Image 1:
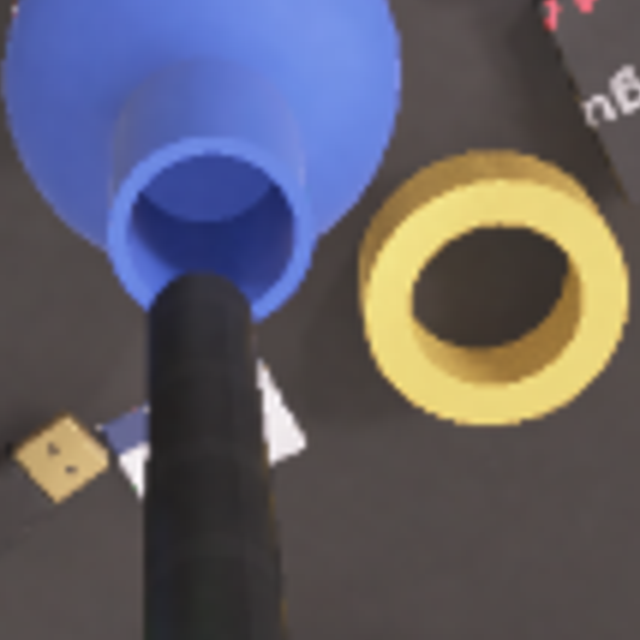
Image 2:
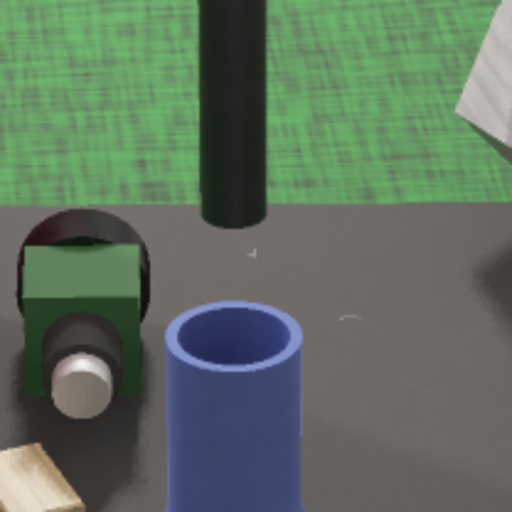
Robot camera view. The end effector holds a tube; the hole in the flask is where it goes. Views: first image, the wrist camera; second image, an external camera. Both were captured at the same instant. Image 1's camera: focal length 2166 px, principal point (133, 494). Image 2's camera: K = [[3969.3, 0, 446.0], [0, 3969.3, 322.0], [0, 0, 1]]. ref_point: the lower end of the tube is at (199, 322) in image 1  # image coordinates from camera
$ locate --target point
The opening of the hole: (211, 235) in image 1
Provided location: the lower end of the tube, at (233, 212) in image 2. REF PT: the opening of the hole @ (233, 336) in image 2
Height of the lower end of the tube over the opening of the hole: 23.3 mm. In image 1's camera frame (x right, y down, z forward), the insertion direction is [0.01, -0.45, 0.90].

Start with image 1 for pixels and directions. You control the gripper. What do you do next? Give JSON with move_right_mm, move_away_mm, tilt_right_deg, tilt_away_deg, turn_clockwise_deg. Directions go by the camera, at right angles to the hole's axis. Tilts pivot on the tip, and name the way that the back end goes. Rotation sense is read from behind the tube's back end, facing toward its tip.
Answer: {"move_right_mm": 1.6, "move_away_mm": -0.4, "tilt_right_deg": 0, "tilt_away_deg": 0, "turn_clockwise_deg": 0}
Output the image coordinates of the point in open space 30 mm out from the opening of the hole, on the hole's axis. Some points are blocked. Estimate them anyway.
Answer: (218, 344)
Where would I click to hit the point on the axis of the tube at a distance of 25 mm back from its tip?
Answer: (205, 431)
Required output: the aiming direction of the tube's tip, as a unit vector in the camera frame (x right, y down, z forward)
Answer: [0.01, -0.44, 0.90]
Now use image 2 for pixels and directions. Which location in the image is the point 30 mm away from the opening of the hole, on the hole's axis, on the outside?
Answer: (232, 169)
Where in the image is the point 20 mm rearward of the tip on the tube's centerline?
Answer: (232, 97)
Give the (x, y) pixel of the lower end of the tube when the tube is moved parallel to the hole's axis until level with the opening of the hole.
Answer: (234, 341)
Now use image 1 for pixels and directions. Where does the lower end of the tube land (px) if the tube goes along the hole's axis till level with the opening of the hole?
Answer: (196, 240)
